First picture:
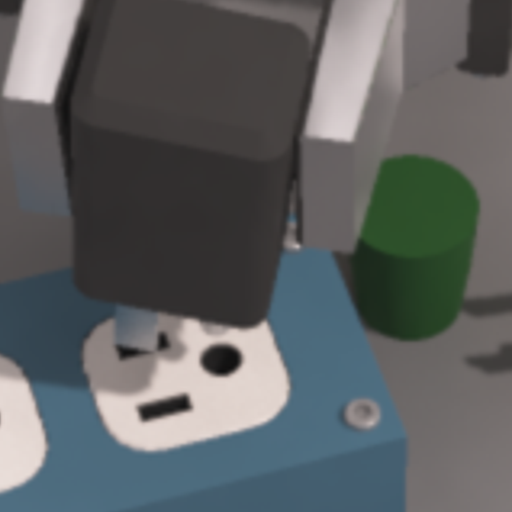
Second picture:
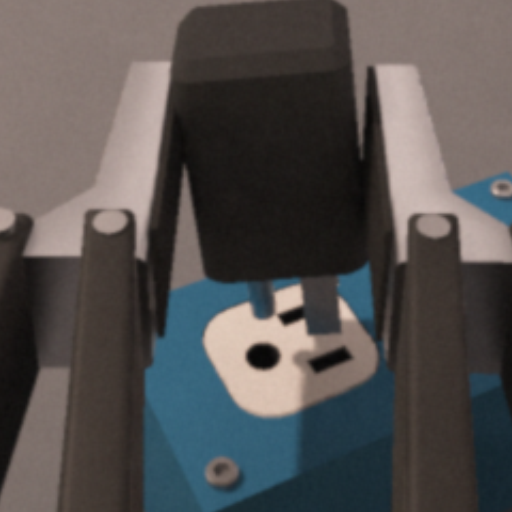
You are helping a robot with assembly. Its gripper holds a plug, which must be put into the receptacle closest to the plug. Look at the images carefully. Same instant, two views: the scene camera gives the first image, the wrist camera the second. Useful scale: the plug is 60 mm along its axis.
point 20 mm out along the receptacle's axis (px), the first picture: [176, 284]
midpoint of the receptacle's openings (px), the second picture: [290, 345]
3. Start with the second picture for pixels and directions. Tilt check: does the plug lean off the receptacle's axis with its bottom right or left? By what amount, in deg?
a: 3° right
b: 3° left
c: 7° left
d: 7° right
d
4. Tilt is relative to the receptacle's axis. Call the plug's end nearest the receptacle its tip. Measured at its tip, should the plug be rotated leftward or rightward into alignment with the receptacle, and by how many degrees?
Leftward, 7°
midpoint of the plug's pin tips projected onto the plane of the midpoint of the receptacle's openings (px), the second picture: [294, 350]
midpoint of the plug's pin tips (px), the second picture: [295, 310]
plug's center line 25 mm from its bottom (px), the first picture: [183, 220]
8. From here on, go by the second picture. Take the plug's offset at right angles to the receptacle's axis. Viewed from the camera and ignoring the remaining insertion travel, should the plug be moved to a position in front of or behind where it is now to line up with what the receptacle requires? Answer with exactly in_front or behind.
behind
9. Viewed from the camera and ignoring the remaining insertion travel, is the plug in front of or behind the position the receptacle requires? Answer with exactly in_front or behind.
in_front
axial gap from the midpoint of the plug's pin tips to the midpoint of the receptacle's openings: 0.0108 m
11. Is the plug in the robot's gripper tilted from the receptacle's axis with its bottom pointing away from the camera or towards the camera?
towards
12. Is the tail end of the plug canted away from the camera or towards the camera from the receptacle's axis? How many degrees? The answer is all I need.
5° away
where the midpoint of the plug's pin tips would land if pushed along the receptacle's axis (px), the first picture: [182, 361]
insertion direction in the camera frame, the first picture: [-0.03, 0.49, 0.87]
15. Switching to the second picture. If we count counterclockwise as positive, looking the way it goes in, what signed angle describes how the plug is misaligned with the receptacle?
-27°
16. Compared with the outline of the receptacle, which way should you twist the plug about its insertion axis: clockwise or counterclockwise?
Twist it counterclockwise.
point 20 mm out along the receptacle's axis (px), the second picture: [292, 269]
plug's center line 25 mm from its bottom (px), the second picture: [282, 201]
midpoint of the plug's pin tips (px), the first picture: [177, 317]
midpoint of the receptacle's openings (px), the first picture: [185, 368]
